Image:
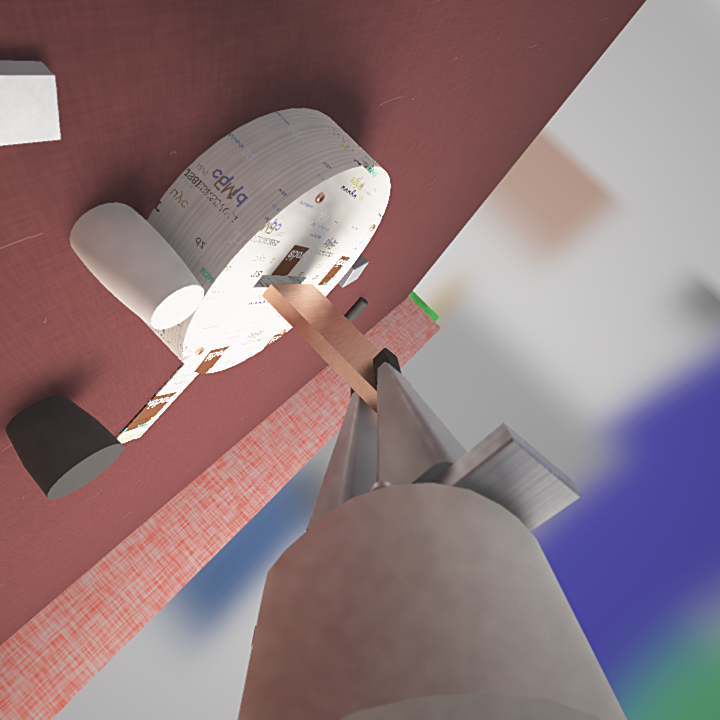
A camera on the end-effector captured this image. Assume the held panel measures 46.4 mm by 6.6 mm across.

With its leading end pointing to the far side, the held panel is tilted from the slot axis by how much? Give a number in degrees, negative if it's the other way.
0
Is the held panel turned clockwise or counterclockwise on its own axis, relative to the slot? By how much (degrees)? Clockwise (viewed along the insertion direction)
0°
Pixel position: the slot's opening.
(282, 281)
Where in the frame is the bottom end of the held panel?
(289, 289)
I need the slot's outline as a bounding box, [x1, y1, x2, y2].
[252, 275, 306, 287]
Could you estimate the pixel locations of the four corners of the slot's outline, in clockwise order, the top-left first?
(262, 275), (306, 277), (298, 287), (252, 287)
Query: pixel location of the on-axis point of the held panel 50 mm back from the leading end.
(364, 364)
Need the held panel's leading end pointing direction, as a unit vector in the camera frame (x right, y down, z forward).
[-0.70, -0.71, 0.06]
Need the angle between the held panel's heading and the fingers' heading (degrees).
67°
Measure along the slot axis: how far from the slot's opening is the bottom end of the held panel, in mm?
4.8 mm
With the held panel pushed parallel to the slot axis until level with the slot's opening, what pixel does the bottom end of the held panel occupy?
(282, 281)
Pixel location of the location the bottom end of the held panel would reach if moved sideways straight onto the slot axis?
(289, 289)
